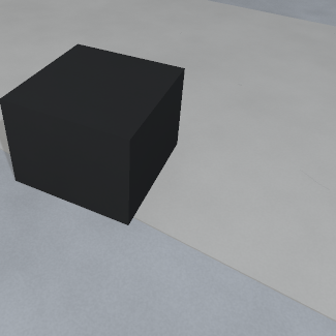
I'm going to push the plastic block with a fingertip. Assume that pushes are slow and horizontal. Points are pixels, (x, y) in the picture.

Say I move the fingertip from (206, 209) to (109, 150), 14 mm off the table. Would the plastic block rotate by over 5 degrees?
Yes
